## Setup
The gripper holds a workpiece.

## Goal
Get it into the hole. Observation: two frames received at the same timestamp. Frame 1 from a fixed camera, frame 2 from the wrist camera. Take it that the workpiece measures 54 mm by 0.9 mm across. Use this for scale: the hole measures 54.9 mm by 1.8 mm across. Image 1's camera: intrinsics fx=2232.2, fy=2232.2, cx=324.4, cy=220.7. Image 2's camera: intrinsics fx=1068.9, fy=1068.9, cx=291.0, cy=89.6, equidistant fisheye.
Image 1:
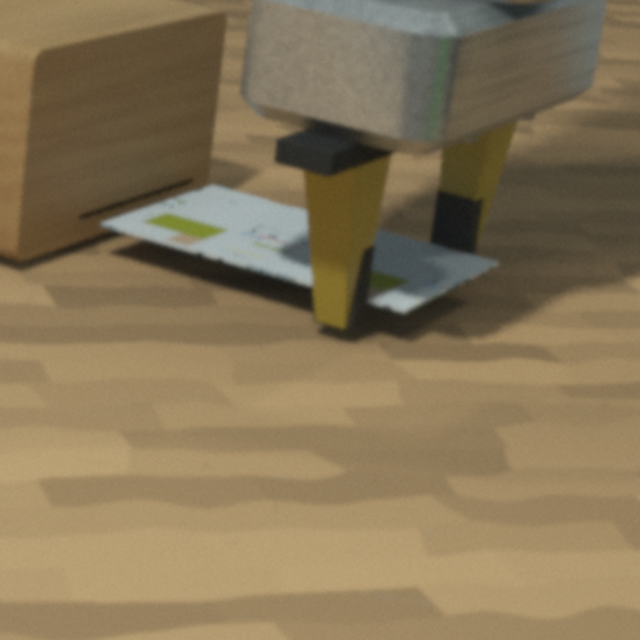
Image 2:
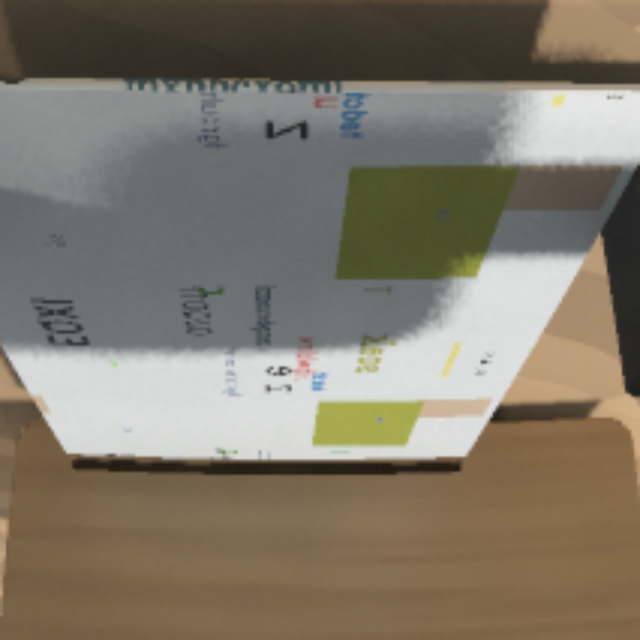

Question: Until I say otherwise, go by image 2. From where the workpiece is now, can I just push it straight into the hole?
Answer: Yes. It's lined up and straight, so guide it straight in.
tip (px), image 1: (158, 204)
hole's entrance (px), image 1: (138, 198)
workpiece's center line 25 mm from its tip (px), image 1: (240, 227)
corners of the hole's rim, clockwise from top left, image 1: (80, 214), (192, 177), (192, 184), (79, 221)
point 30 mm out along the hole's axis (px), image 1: (236, 226)
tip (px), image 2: (266, 456)
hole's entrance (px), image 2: (266, 468)
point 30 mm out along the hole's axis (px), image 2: (267, 401)
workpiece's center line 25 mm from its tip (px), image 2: (266, 398)
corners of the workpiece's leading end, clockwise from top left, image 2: (77, 448), (455, 450), (455, 457), (77, 454)
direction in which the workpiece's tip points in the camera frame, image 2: [-0.02, 0.58, 0.82]
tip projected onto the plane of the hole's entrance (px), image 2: (266, 468)
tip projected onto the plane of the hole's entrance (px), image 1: (138, 199)
